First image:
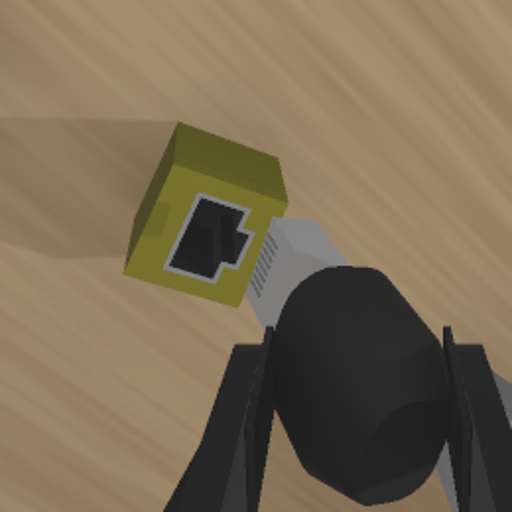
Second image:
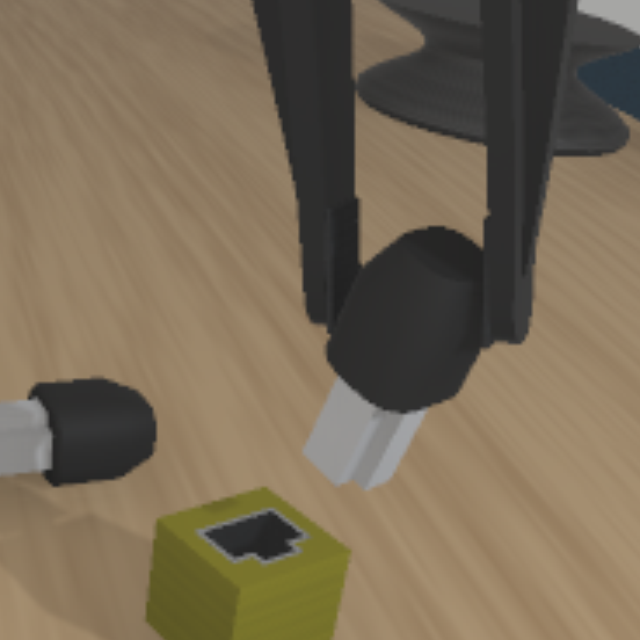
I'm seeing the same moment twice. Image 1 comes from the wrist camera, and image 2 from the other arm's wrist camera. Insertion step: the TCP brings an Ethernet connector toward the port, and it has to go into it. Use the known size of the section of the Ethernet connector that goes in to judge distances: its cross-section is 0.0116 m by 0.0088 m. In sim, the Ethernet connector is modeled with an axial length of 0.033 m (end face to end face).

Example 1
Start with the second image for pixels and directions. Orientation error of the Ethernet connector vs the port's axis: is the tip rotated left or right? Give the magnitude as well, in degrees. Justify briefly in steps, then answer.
Tip at (348, 458)
30 mm back along its center line: (439, 273)
If it were straight, that would be at (386, 239)
The difference has a component of 56.2 px right
At about 8.45 px/mm, that's 56.2 / 8.45 = 6.7 mm
Its tail end leans asin(6.7 / 30) = 13° that way, so its tip points left
Answer: Left, 13 degrees
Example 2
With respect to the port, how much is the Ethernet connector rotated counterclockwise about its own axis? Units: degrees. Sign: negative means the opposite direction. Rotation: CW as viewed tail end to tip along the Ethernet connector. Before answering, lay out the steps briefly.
Across its tip, its midline runs from (325, 437) to (370, 481)
Matched to the port, that would run from (328, 436) to (368, 482)
So it's rolled about 6° counterclockwise
Answer: 6
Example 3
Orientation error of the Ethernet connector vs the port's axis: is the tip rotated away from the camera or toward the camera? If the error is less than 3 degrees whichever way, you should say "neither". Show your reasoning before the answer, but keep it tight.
If it were straight, the Ethernet connector would be seen about 62° from end-on
It's seen about 53° from end-on
Its tail end leans 62 - 53 = 9° toward the camera, so its tip points away from the camera
Answer: Away
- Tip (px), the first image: (280, 255)
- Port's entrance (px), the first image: (207, 238)
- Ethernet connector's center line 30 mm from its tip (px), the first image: (389, 429)
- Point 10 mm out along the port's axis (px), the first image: (206, 276)
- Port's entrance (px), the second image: (253, 534)
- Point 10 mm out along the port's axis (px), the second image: (263, 469)
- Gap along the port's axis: 13.3 mm
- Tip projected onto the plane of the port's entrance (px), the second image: (331, 545)
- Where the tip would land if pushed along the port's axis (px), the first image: (271, 208)
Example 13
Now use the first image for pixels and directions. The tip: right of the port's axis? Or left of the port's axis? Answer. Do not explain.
Right
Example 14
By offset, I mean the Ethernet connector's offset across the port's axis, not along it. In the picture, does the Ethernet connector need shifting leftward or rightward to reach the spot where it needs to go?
It needs shifting leftward.
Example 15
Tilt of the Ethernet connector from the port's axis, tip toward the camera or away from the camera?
Toward
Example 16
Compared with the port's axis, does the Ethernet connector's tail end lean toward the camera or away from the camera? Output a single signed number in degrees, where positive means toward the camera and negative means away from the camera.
-6
